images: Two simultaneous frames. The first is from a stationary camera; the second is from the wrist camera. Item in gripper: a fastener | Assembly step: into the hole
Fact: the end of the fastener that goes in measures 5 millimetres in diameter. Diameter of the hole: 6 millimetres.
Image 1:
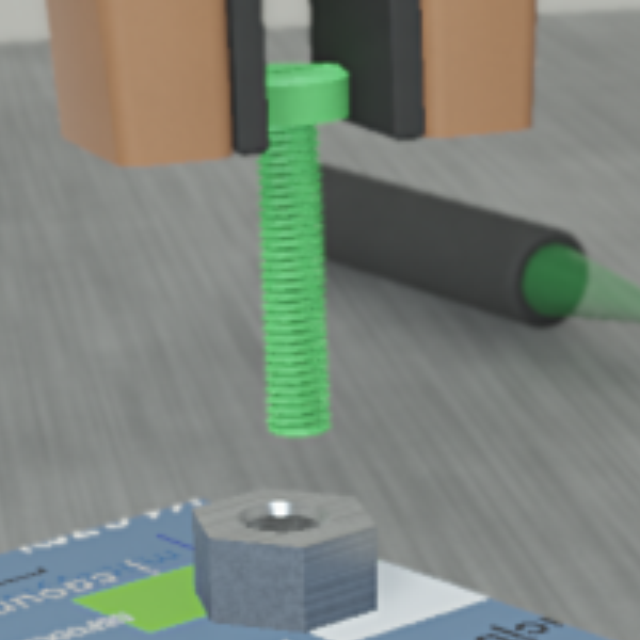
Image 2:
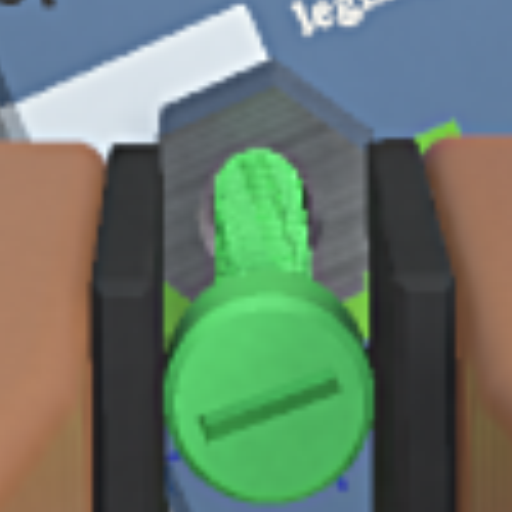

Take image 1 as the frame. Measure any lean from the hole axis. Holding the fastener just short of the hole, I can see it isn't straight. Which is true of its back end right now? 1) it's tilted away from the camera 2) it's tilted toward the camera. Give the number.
1
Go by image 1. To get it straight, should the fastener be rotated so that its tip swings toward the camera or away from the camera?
Away from the camera
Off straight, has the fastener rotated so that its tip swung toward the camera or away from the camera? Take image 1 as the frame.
Toward the camera
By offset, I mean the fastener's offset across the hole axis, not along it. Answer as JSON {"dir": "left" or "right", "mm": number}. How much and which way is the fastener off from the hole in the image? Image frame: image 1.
{"dir": "right", "mm": 1.4}
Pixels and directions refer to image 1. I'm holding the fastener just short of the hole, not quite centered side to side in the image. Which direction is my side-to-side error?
Rightward.
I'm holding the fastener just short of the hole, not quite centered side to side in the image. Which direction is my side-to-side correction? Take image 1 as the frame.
Leftward.
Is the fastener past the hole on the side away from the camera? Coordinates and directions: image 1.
No
